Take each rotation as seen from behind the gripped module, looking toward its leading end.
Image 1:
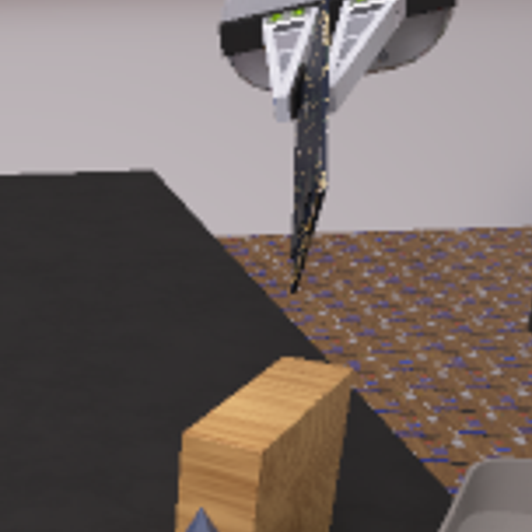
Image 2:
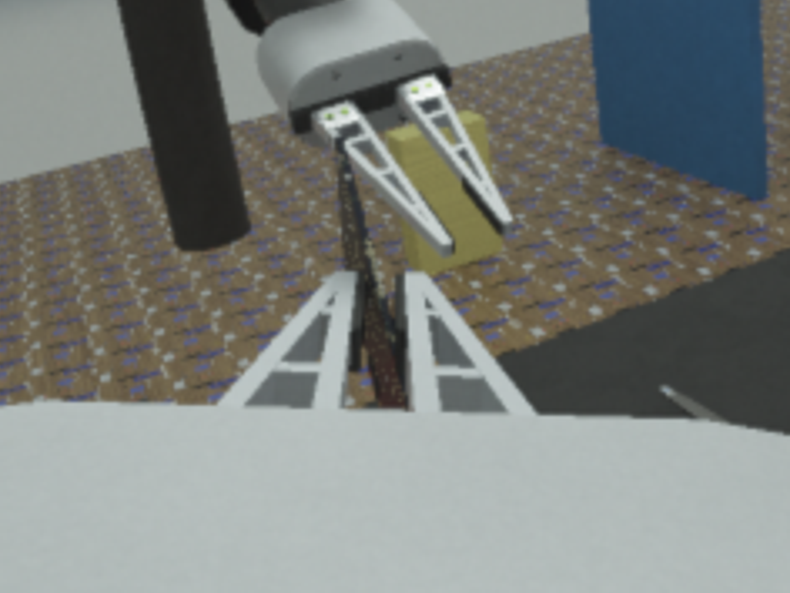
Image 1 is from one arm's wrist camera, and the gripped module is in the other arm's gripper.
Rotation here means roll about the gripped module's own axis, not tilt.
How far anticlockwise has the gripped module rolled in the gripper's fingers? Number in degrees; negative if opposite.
+16
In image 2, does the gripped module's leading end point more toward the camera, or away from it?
Away
